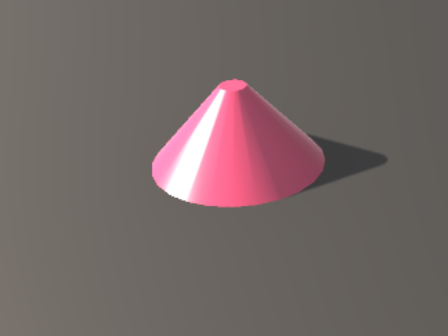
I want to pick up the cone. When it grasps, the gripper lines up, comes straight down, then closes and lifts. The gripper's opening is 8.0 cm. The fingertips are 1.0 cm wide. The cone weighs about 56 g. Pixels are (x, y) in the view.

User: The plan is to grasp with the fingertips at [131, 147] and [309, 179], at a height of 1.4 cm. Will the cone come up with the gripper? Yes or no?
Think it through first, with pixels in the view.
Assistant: Way in: clear.
The fingers overlap it by 0.5 cm from their tips.
They meet a corner or a slope.
That's too steep for friction to hold.
Answer: No
